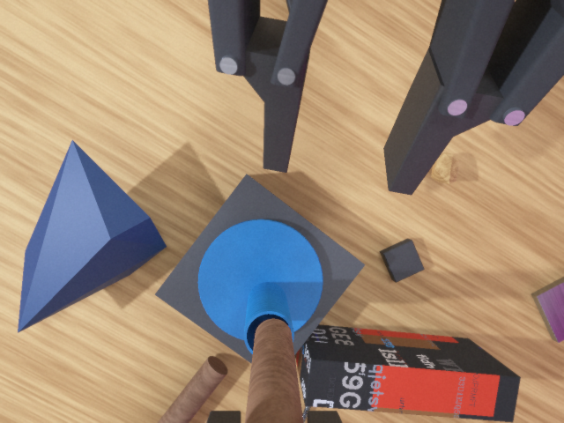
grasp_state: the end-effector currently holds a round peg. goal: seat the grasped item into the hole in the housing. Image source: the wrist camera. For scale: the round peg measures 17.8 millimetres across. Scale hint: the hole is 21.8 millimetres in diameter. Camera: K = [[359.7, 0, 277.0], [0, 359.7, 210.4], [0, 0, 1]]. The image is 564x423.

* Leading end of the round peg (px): [273, 336]
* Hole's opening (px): [269, 335]
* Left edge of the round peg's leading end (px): [254, 338]
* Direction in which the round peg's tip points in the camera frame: [-0.02, -0.06, 1.00]
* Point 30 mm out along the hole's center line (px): [270, 367]
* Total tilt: 2°
